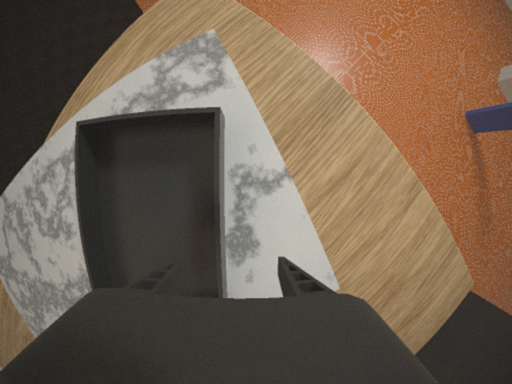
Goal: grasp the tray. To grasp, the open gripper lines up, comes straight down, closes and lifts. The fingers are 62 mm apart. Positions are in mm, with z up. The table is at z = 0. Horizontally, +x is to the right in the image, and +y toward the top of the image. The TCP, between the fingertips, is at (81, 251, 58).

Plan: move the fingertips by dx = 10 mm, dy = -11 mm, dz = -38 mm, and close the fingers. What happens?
It's held firmly, and lifts cleanly.

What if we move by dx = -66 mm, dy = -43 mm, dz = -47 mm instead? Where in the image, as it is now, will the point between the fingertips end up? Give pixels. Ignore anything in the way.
(169, 283)

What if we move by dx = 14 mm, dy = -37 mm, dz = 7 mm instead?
(253, 315)

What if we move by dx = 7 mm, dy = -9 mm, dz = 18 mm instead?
(242, 290)

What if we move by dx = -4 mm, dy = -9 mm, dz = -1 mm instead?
(226, 277)

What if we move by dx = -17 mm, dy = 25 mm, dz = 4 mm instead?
(204, 232)

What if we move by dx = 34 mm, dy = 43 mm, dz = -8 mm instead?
(282, 201)

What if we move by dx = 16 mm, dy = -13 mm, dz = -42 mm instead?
(253, 260)
